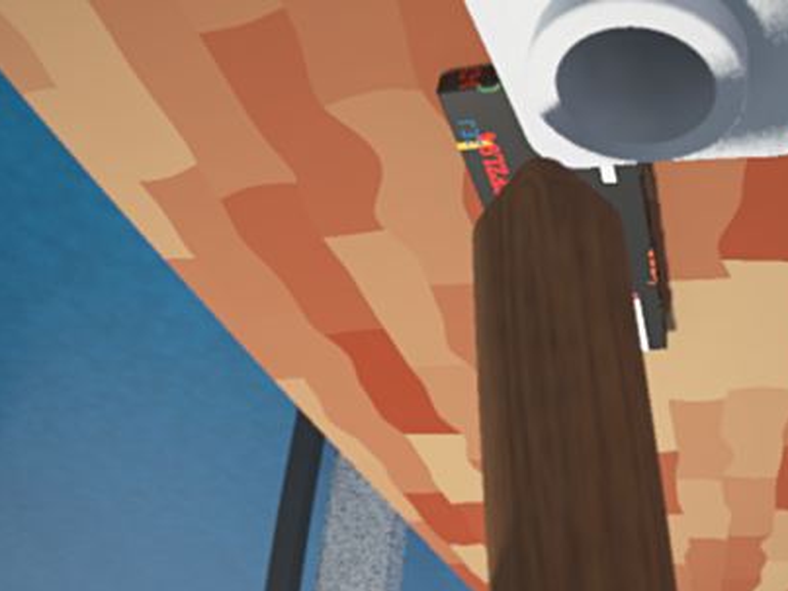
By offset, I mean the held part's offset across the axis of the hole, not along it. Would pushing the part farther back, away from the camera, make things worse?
Yes
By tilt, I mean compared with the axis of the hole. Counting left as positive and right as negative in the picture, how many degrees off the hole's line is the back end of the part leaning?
-12°
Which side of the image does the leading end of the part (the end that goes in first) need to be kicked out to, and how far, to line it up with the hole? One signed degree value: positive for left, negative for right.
-12°
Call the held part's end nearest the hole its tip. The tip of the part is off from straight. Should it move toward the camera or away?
toward
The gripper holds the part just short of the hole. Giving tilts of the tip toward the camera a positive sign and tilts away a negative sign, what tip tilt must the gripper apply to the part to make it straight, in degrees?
+3°
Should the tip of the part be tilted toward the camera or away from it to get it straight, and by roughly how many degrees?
Toward the camera, 3°
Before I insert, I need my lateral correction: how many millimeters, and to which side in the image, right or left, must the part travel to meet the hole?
11.1 mm, right
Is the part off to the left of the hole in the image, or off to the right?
It's off to the left.
